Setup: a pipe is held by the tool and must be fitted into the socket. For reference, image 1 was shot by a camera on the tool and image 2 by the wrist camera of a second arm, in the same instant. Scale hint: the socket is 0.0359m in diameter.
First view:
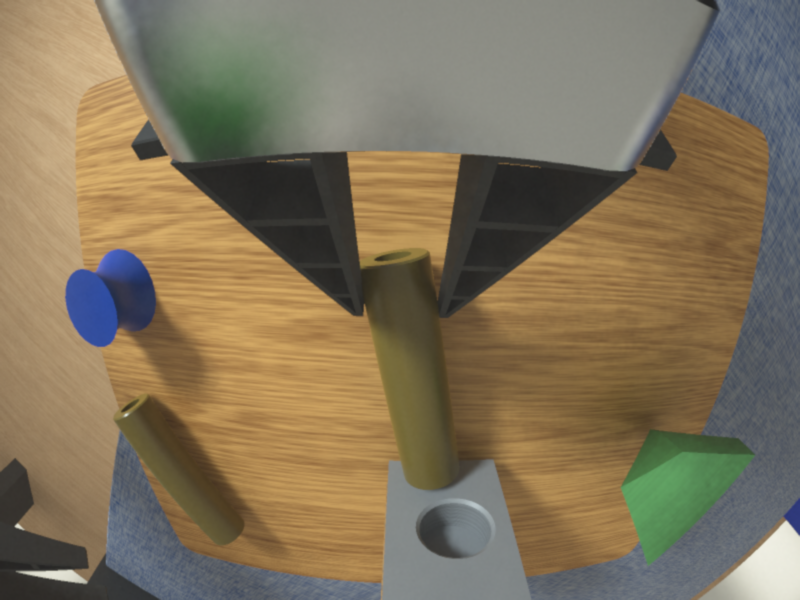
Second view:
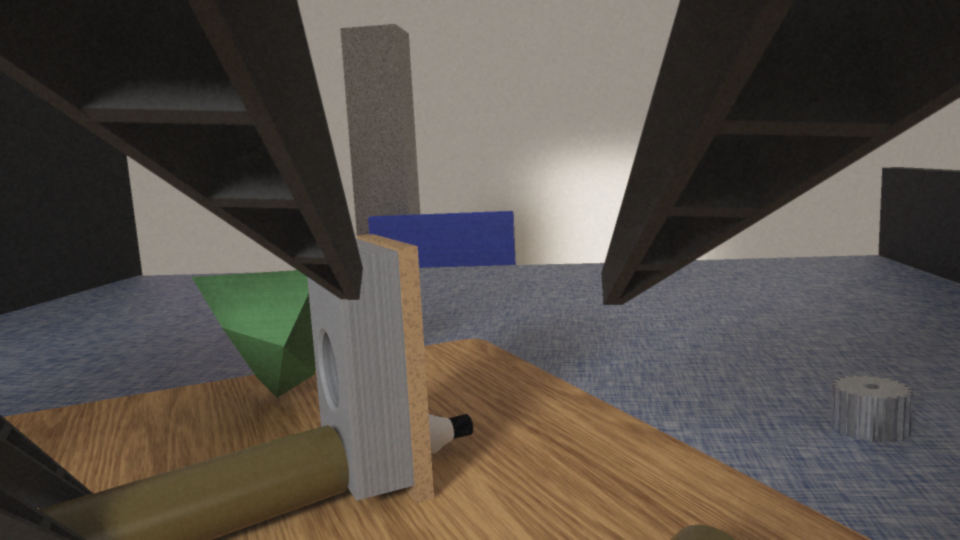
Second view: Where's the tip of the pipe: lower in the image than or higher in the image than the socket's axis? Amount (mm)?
Lower, 40 mm
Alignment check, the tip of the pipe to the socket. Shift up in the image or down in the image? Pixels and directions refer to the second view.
Up
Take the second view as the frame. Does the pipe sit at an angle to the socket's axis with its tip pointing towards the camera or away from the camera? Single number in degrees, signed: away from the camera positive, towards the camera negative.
10
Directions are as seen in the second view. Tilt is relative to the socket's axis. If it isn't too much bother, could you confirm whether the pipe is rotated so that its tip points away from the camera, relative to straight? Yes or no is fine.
Yes
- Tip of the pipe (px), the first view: [431, 469]
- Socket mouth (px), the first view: [456, 526]
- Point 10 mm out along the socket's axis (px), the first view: [458, 514]
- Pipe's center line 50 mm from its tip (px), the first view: [418, 398]
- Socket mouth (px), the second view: [327, 370]
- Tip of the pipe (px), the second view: [333, 458]
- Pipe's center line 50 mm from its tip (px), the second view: [224, 494]
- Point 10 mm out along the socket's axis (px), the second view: [306, 374]
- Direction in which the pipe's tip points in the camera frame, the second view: [0.80, -0.14, 0.58]
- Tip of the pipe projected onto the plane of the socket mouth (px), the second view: [340, 457]
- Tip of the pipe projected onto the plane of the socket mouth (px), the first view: [431, 473]
